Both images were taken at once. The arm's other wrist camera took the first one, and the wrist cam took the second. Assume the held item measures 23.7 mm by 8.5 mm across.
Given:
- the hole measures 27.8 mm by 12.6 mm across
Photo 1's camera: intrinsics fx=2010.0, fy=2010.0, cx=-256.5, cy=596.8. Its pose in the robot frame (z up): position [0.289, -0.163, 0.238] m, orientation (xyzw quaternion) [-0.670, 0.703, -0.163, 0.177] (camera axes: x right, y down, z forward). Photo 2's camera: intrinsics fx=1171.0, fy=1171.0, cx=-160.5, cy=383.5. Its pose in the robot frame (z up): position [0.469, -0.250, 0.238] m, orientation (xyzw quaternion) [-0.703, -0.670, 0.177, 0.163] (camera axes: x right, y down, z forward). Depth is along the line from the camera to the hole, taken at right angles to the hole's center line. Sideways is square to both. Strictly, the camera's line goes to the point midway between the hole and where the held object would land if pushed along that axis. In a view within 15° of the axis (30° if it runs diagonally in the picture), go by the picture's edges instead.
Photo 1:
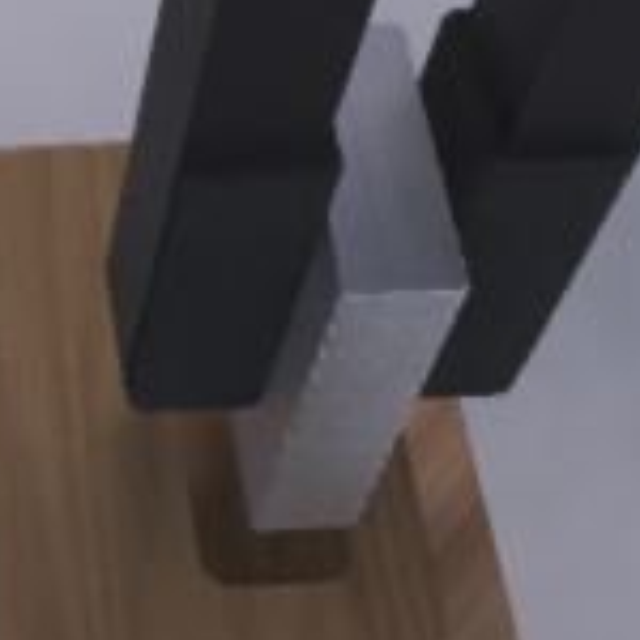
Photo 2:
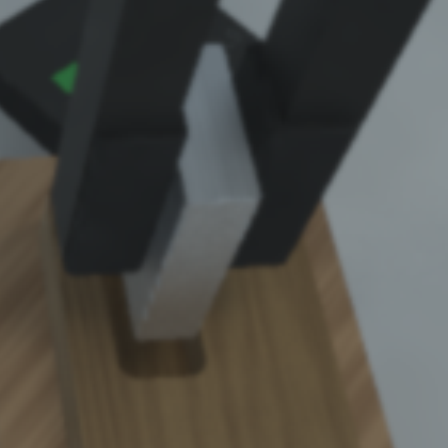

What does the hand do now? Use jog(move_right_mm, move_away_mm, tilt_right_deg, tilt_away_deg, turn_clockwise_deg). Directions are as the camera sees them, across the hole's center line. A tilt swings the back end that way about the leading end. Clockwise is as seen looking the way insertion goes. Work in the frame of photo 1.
jog(-0.9, 0.1, 0, 0, 0)
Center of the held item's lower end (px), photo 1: (279, 404)
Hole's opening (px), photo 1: (253, 441)
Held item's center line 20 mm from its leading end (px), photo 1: (336, 254)
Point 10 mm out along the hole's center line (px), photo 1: (277, 375)
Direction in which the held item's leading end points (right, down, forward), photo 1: [0.03, 0.47, 0.88]
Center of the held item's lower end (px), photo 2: (152, 266)
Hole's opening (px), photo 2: (149, 294)
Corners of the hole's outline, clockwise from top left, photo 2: (92, 218), (175, 214), (210, 375), (120, 380)
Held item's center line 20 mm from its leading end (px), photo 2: (184, 179)
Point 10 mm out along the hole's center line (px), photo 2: (163, 255)
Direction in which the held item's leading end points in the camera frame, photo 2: [0.03, 0.47, 0.88]
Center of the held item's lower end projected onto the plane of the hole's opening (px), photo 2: (143, 291)
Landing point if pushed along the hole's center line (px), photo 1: (264, 446)
